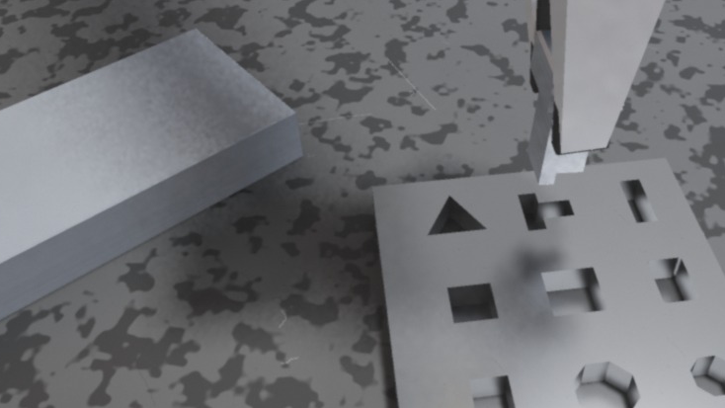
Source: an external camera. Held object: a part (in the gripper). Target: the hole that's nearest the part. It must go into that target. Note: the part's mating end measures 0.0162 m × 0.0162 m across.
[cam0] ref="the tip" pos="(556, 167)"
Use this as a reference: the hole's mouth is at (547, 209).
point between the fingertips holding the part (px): (567, 114)
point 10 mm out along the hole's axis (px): (550, 189)
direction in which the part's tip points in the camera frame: [-0.07, 0.70, 0.71]
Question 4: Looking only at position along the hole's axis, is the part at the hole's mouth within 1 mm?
no
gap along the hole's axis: 24 mm
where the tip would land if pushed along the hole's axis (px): (549, 217)
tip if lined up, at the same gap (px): (554, 160)
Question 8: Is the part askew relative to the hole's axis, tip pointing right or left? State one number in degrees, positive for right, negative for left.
-3
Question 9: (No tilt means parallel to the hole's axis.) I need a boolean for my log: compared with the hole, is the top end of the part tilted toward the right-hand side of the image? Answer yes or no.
yes
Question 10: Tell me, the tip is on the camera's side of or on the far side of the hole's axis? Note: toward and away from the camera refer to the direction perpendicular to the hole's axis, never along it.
camera's side
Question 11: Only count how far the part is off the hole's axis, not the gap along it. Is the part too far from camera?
No
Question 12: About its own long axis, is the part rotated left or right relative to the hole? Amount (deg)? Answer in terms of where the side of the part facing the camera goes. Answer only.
0°
